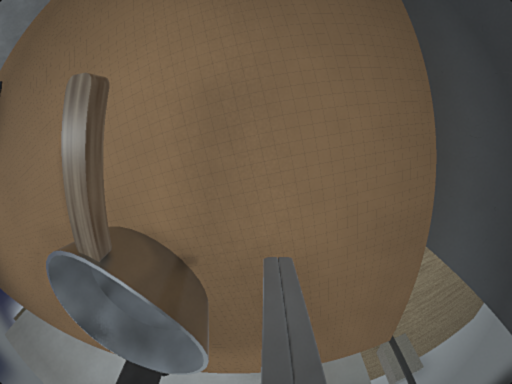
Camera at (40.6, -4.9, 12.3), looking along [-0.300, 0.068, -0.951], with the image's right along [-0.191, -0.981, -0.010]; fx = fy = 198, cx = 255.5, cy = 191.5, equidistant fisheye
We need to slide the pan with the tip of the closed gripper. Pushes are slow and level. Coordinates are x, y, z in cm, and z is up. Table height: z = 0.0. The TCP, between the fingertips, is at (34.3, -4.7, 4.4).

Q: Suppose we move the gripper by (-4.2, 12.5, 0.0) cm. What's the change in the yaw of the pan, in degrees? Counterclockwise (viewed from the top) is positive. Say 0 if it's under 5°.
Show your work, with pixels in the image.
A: The push goes from (277, 261) to (126, 311).
In the image, it goes mostly left.
The center of mass is at (131, 298). Projected to the push's height, it's at (120, 316).
The push's line passes through the center of mass.
Pushing left, through the center of mass, slides it with almost no turn.
Answer: 0

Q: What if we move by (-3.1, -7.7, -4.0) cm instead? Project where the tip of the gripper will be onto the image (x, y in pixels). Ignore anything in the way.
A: (372, 239)

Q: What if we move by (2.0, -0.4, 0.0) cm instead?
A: (280, 224)
